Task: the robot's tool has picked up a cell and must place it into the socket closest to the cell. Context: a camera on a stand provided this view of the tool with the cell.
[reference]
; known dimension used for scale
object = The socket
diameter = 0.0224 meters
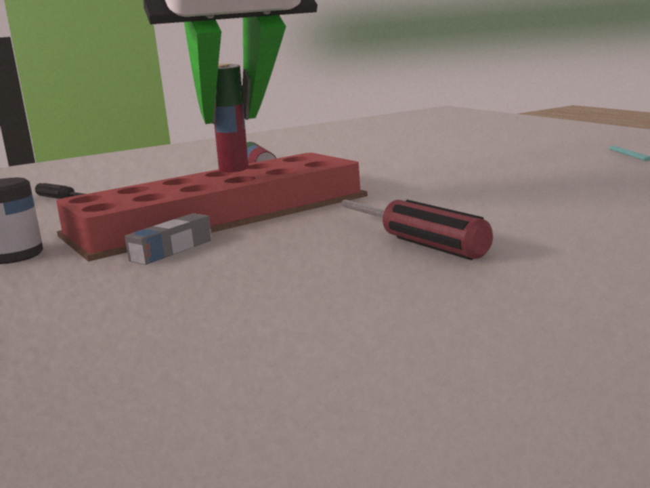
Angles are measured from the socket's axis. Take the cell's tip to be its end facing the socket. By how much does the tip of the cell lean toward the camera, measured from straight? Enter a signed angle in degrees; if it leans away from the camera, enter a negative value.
-6°
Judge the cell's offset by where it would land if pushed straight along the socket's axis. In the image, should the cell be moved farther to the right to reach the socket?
Yes
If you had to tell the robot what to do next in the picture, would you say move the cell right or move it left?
I'd say move it right.
